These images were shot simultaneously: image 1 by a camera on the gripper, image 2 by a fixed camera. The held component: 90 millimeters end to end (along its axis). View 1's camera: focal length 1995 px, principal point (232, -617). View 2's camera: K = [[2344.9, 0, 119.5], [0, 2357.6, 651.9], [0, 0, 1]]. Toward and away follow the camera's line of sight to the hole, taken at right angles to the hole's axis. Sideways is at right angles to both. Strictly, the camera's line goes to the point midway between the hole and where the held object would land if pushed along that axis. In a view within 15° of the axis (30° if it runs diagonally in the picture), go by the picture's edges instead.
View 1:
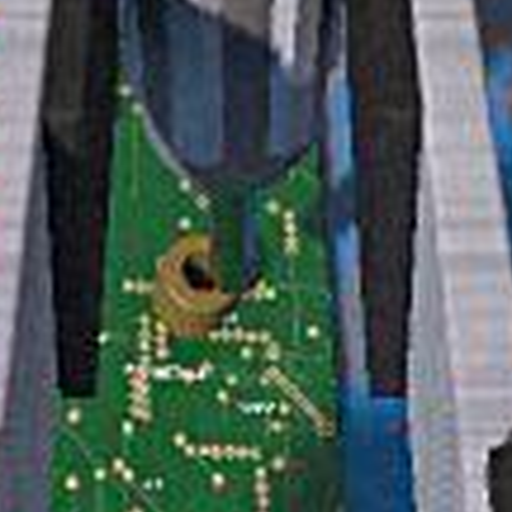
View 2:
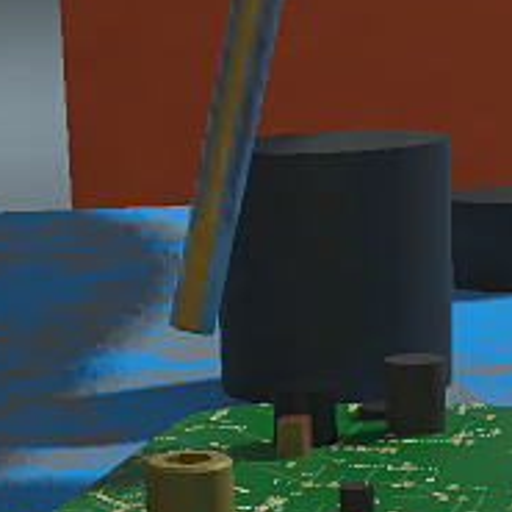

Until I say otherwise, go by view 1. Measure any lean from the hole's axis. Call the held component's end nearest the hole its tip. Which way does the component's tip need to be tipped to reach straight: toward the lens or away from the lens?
Toward the lens, by 13.1°.
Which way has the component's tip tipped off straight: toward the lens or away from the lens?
Away from the lens, by 13.1°.
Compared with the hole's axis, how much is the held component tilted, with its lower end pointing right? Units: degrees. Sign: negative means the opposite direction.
7.2
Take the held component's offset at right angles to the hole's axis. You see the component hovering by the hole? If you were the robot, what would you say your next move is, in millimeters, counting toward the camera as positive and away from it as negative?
-4.7 mm
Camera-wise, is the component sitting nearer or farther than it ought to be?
nearer
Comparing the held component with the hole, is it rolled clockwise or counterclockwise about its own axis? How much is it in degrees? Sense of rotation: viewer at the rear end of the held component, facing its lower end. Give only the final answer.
clockwise, 1.2 degrees
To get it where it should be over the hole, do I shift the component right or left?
left
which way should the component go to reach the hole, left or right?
left
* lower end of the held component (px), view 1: (232, 274)
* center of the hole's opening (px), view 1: (201, 271)
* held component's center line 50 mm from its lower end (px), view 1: (232, 66)
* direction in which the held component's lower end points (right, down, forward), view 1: [0.00, 0.66, 0.75]
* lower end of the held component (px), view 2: (191, 331)
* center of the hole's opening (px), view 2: (187, 458)
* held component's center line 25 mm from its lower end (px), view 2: (246, 51)
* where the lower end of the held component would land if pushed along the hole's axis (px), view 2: (196, 445)
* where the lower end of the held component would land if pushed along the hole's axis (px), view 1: (211, 324)
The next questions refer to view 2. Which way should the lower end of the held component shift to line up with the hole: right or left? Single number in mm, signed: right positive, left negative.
-0.8
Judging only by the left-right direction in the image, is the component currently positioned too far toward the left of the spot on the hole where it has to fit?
No
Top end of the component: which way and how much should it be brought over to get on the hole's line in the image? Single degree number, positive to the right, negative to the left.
-14.0°
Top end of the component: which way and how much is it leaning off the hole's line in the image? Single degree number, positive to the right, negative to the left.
14.0°
